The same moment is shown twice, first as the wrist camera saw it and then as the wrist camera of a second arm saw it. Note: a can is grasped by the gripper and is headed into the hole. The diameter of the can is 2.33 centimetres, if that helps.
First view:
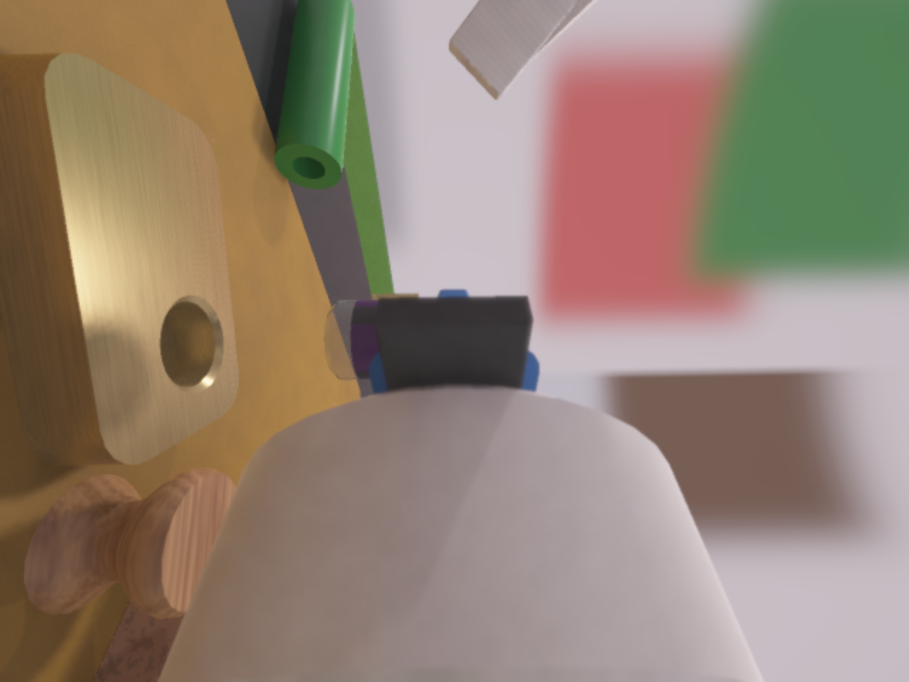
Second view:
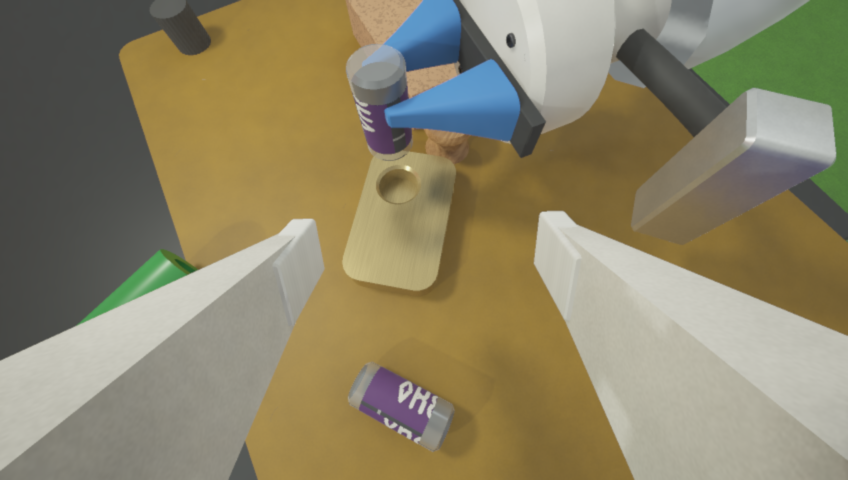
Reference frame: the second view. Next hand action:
It's lined up and straight, so push it straight in.
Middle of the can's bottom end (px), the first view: (334, 340)
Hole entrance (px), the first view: (195, 344)
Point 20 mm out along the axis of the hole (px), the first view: (263, 343)
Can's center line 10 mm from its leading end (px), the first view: (368, 339)
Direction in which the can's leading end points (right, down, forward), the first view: [-1.00, 0.02, -0.01]
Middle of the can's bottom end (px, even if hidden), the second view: (390, 144)
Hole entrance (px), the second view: (398, 184)
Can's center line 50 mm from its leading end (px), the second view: (375, 63)
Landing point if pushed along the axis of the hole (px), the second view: (398, 184)
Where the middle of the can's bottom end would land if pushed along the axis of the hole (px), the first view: (195, 342)
